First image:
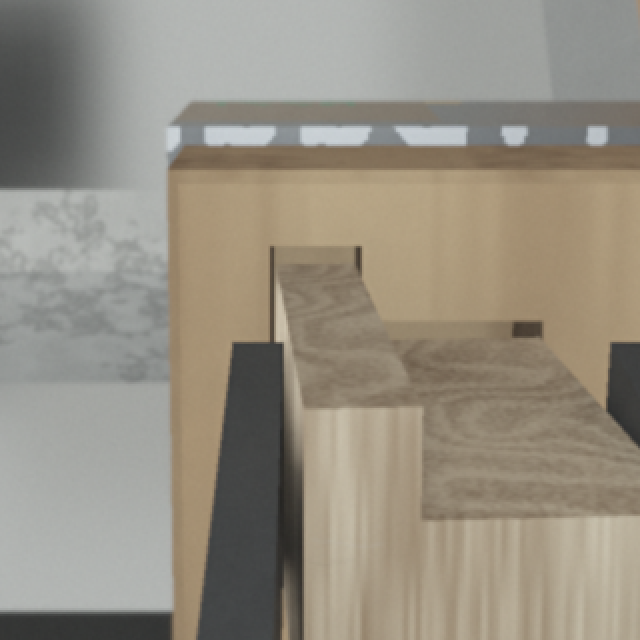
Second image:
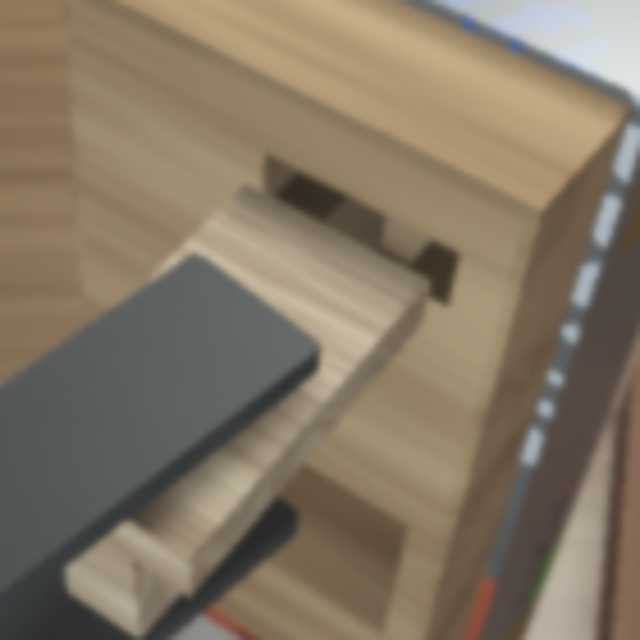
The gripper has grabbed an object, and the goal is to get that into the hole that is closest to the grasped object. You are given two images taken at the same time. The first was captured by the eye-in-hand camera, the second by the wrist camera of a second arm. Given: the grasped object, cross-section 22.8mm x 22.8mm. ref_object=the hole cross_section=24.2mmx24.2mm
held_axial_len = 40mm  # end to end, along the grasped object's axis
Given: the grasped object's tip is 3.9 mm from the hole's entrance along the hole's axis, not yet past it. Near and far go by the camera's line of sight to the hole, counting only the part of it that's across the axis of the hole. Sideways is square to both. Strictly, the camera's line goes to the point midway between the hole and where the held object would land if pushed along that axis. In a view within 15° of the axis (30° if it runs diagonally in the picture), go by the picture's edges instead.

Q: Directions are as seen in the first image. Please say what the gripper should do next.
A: Swing the object's rear end 3.3 degrees left, pivoting on its tip. Then slide it straight in.

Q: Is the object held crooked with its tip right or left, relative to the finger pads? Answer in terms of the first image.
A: Left

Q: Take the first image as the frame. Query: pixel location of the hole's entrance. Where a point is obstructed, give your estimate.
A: (406, 379)

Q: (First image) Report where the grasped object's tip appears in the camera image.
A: (408, 392)

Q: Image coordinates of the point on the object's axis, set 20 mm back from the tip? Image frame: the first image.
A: (445, 473)

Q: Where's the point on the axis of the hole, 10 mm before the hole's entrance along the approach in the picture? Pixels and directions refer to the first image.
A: (414, 414)

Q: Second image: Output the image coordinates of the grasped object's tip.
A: (328, 302)

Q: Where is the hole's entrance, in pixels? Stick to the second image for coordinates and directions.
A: (348, 282)

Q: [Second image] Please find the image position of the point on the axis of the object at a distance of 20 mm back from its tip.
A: (219, 423)

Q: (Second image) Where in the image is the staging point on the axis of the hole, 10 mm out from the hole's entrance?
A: (296, 336)

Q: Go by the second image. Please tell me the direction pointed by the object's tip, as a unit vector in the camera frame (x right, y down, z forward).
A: [0.60, -0.67, 0.44]

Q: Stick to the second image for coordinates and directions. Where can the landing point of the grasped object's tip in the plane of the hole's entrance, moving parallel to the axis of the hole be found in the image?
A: (348, 281)

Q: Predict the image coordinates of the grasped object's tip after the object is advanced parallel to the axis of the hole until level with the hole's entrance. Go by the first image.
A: (404, 379)
